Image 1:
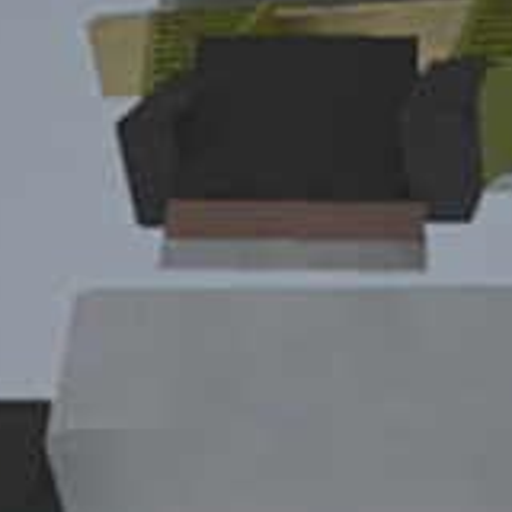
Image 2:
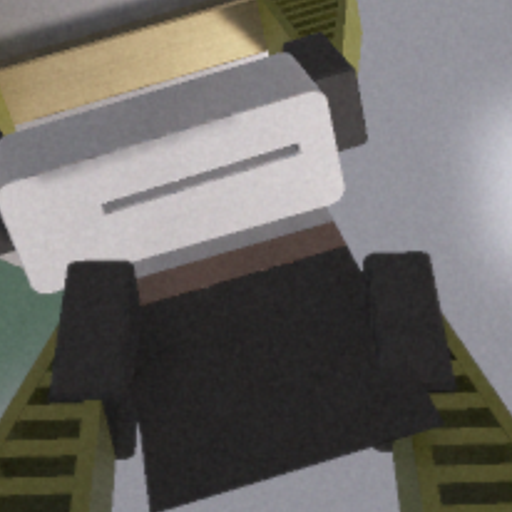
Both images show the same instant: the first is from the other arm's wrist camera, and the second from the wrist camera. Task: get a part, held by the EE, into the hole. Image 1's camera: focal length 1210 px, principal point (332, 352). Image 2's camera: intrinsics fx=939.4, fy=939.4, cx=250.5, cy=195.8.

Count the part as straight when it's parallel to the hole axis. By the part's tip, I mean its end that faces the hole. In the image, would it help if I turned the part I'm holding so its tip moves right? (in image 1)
Yes

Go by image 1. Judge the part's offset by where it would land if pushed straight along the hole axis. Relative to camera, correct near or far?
Near
